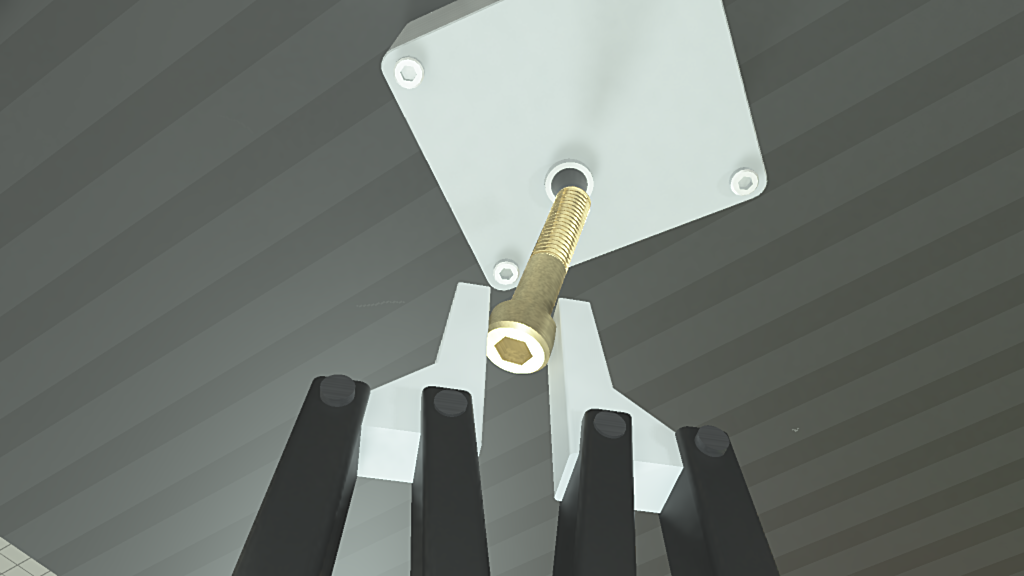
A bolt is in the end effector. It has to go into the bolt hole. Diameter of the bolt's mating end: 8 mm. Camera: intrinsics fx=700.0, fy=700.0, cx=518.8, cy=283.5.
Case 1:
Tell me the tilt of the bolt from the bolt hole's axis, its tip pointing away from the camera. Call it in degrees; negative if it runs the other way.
-7
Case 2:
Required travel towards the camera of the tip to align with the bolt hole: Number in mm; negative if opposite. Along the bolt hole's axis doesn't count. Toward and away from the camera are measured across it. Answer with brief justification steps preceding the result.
Tip at [573, 200], bolt hole at [569, 185]
Gap along the axis ≈ 8.0 mm
Pushed straight in, it lands at [570, 187]
Its miss has a component of 2.3 px further from the camera
Scale that way ≈ 4.07 px/mm
Offset = 2.3 / 4.07 = 0.6 mm
Answer: +0.6
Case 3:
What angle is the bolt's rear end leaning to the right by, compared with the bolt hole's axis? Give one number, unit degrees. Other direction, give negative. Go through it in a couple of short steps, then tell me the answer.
Tip at [573, 200]
30 mm back along its center line: [538, 287]
If it were straight, that would be at [588, 264]
The difference has a component of 54.8 px to the left
At about 5.41 px/mm, that's 54.8 / 5.41 = 10.1 mm
Its rear end leans asin(10.1 / 30) = 20° that way, so its tip points to the right
Answer: -20
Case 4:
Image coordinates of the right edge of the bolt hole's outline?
[587, 180]
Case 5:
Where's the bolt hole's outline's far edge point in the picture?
[573, 201]
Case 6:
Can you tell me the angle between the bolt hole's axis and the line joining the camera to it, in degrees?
22
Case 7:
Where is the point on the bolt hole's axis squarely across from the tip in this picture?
[572, 198]
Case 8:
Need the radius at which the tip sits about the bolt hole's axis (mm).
0.6
